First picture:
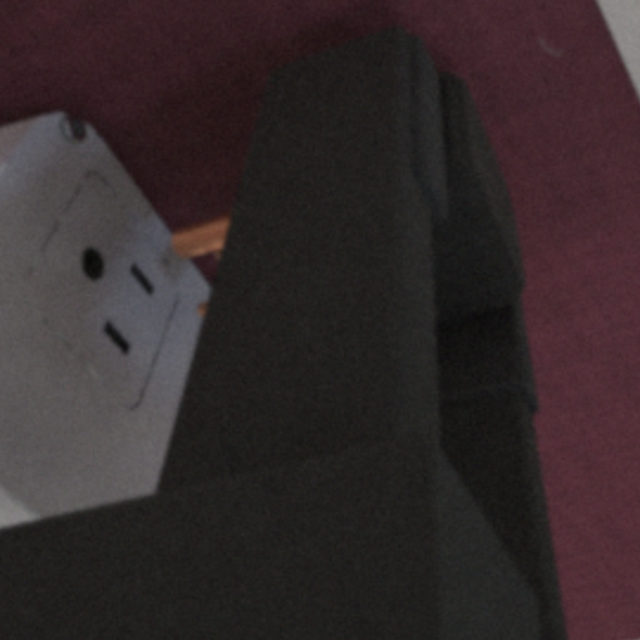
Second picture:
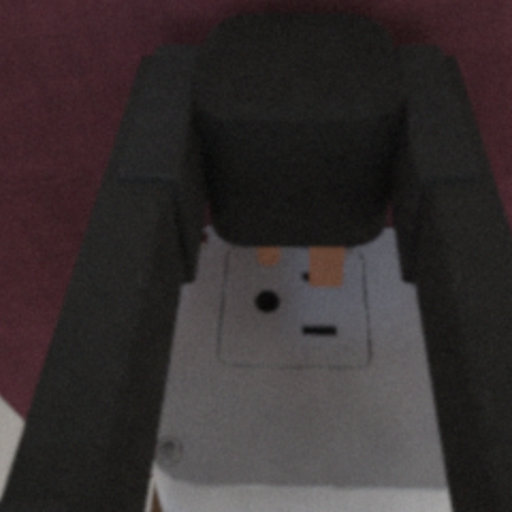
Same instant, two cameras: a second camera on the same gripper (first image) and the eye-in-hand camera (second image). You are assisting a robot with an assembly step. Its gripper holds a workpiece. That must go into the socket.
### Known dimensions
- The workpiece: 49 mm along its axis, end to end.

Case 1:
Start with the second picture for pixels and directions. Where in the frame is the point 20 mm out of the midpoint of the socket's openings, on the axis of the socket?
x=298, y=245
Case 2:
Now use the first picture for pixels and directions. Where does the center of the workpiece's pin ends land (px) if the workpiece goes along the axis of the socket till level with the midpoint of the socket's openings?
x=114, y=287
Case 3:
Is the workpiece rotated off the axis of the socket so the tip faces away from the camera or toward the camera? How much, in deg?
toward, 1°
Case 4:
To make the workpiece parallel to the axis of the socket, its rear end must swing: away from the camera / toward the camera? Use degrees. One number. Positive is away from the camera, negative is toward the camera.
-1
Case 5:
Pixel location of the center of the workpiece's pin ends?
x=198, y=269
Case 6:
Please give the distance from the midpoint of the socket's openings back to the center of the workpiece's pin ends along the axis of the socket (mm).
15.8 mm
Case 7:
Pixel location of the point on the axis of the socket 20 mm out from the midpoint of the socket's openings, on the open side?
x=221, y=264
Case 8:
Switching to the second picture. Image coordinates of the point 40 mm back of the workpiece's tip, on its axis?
x=298, y=101
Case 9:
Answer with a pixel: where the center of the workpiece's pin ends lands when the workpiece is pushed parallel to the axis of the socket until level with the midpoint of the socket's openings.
x=295, y=301
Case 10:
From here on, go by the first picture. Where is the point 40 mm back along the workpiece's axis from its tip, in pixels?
x=433, y=199
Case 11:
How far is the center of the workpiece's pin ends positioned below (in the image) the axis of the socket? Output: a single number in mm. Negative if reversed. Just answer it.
0.0
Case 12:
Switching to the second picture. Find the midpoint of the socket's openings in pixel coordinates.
x=294, y=302
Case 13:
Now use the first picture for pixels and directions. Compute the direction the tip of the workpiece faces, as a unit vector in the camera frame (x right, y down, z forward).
[-0.93, 0.29, 0.22]
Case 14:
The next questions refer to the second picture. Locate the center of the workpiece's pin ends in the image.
x=298, y=258
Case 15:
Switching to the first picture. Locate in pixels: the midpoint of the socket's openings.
x=113, y=287
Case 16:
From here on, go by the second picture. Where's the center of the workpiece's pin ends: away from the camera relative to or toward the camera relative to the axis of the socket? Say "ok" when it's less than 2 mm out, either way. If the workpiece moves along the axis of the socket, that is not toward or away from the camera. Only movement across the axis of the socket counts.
ok
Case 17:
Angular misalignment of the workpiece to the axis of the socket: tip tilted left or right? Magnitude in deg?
right, 3°
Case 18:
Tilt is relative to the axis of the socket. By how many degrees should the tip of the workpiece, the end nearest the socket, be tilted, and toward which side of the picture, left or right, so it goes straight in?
3° to the left
